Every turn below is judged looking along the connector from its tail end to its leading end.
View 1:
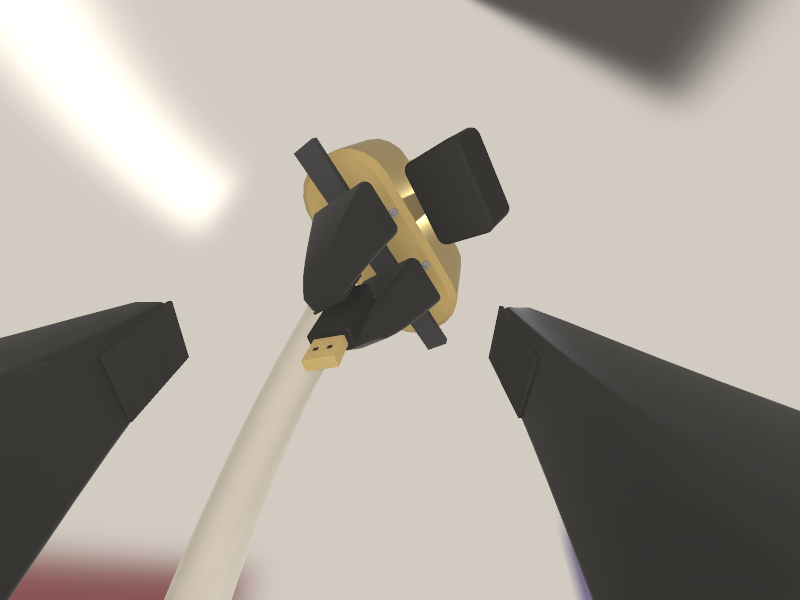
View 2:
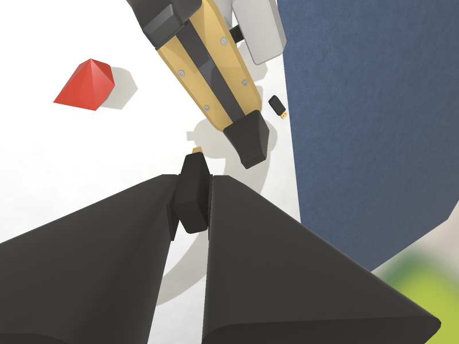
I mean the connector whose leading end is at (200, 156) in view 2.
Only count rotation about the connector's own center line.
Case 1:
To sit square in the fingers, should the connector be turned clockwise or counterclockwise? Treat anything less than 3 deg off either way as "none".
Clockwise
